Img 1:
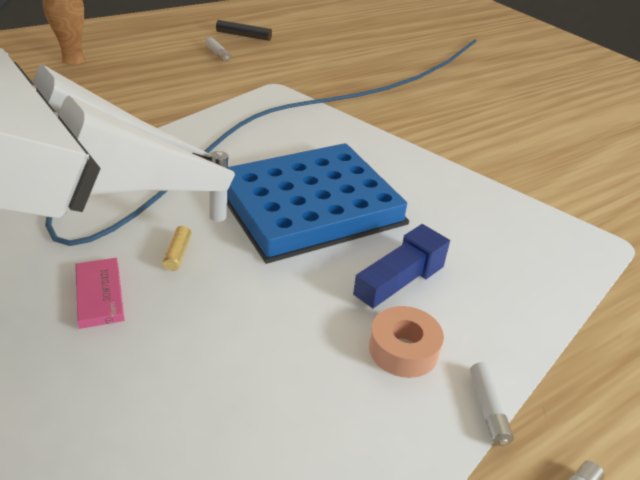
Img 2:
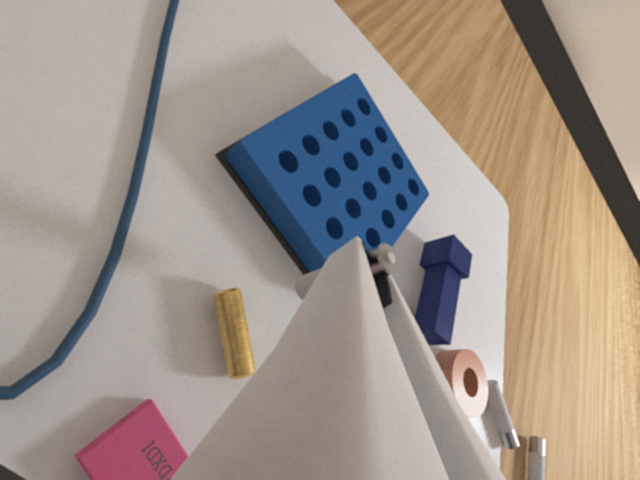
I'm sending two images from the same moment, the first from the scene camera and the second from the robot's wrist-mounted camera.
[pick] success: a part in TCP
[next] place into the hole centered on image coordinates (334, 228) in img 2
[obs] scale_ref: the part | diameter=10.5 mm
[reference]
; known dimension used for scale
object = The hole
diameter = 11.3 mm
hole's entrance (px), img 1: (271, 206)
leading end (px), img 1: (217, 217)
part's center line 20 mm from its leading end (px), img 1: (218, 189)
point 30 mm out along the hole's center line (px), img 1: (272, 168)
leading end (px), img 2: (304, 288)
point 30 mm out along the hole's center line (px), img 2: (381, 209)
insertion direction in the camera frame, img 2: [-0.64, 0.24, 0.73]
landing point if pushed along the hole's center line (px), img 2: (295, 291)
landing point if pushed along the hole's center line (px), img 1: (218, 225)

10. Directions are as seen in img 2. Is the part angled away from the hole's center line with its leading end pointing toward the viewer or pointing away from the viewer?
toward

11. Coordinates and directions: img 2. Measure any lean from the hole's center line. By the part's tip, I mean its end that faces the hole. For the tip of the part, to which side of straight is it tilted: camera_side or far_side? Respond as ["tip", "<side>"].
["tip", "camera_side"]

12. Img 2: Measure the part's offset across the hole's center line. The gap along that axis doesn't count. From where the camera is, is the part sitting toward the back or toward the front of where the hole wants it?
front

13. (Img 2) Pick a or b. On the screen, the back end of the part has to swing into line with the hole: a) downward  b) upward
a

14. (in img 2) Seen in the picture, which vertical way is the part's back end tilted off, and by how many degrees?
Up, 3.8°

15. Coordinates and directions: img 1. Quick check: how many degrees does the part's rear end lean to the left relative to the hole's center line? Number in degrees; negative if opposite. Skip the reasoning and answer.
-3.3

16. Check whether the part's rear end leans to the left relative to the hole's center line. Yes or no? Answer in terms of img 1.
no
